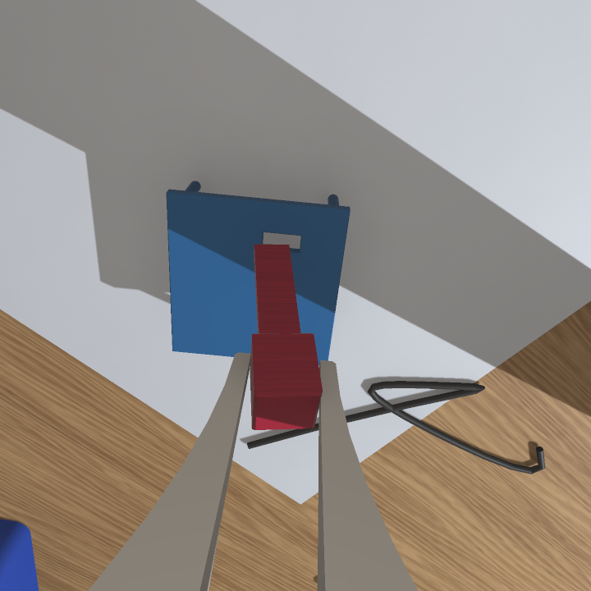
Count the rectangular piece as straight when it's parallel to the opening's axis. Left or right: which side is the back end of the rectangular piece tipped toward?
Right
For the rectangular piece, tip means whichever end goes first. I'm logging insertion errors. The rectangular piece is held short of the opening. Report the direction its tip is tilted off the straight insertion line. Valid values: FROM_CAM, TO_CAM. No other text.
TO_CAM
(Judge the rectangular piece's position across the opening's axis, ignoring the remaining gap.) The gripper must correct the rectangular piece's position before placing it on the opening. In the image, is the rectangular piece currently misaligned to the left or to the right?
To the left
